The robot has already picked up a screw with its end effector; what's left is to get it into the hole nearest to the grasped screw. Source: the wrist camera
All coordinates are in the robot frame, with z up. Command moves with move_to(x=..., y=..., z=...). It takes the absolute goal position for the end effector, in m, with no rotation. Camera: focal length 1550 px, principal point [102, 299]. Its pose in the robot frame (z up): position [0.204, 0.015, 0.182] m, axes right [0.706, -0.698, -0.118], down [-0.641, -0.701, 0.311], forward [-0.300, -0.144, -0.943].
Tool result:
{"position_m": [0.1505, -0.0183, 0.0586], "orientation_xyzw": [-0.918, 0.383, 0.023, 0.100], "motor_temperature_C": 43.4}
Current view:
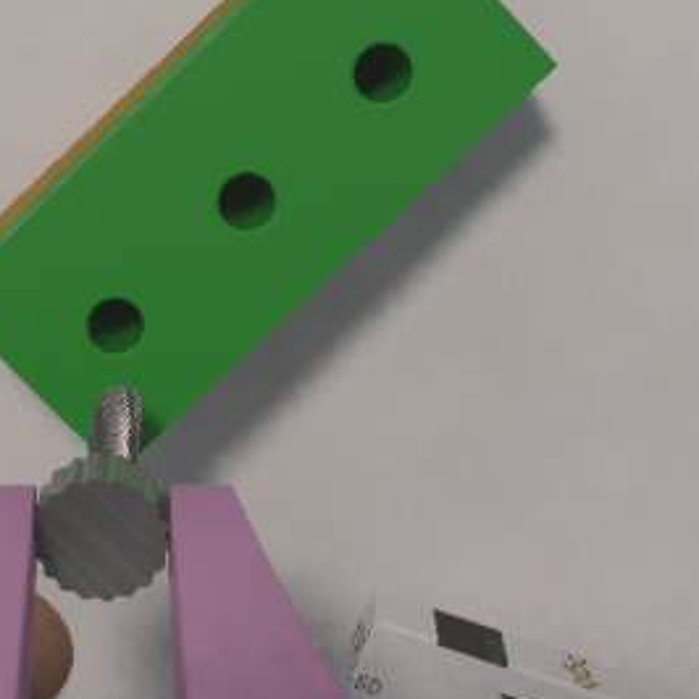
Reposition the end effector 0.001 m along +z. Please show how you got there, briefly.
Now at [0.1505, -0.0183, 0.0586]
Move by [0.0000, 0.0000, 0.0010]
x: 0.1505 + 0.0000 = 0.1505
y: -0.0183 + 0.0000 = -0.0183
z: 0.0586 + 0.0010 = 0.0596
So: move_to(x=0.1505, y=-0.0183, z=0.0596)
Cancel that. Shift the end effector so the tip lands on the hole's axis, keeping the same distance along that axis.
move_to(x=0.1545, y=-0.0135, z=0.0580)
